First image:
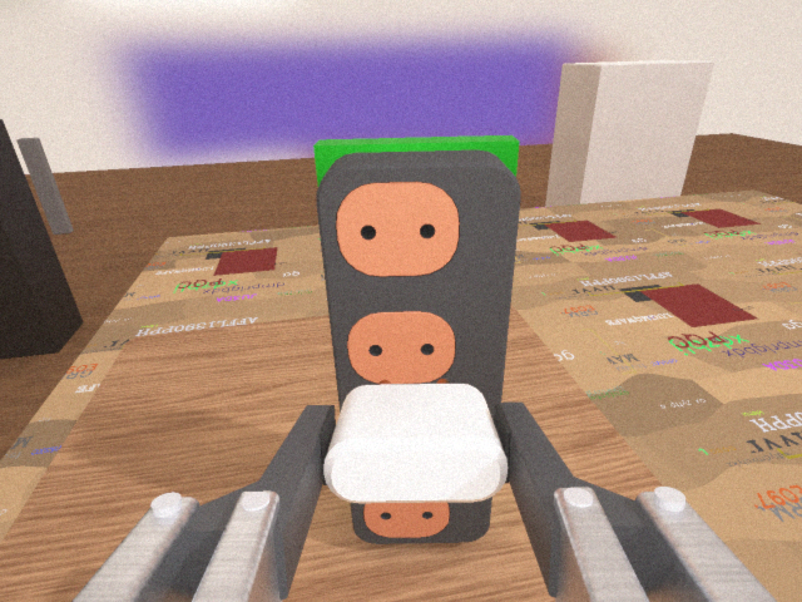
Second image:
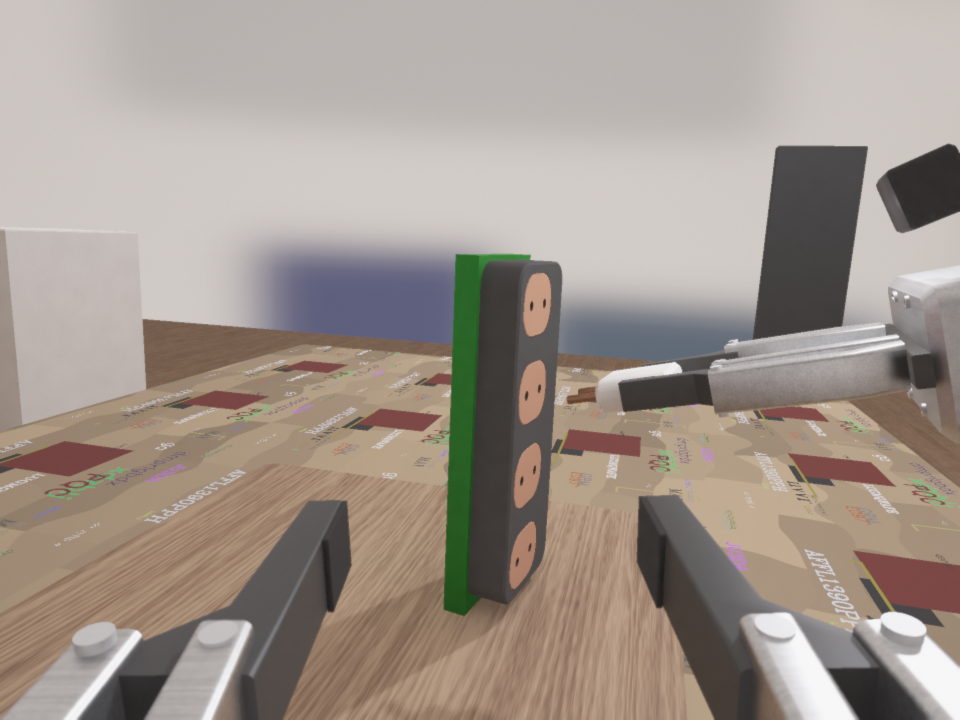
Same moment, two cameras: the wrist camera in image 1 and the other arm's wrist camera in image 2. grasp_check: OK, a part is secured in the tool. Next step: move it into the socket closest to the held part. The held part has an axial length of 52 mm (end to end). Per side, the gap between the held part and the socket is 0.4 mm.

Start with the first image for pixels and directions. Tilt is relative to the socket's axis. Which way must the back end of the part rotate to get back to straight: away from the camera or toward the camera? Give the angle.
Away from the camera, 15°
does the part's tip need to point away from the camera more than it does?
no
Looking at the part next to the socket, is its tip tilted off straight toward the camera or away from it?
Its tip is tilted off away from the camera.
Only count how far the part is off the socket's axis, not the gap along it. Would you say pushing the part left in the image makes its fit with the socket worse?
No
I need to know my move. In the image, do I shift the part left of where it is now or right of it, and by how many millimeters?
Left of it, 4.1 mm
